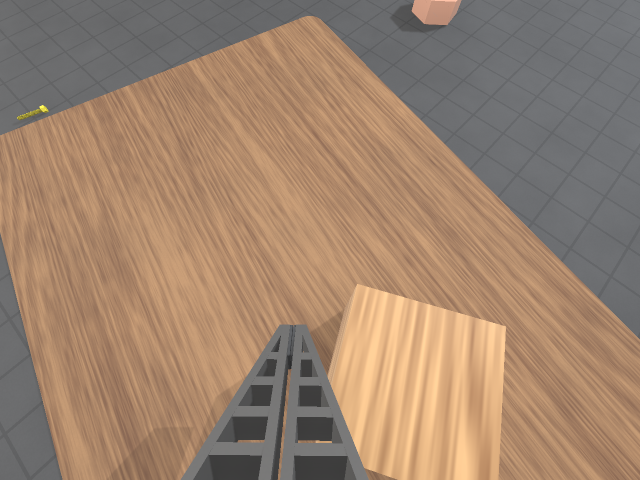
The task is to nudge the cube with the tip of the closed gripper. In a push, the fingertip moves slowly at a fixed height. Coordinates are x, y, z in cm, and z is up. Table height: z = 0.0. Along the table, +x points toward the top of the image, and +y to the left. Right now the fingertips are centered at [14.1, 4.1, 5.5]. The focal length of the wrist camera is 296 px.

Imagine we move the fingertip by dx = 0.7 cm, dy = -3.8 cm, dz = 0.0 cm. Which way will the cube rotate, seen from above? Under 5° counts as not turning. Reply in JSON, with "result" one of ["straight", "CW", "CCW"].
{"result": "CW"}

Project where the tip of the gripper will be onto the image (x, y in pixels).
[382, 314]
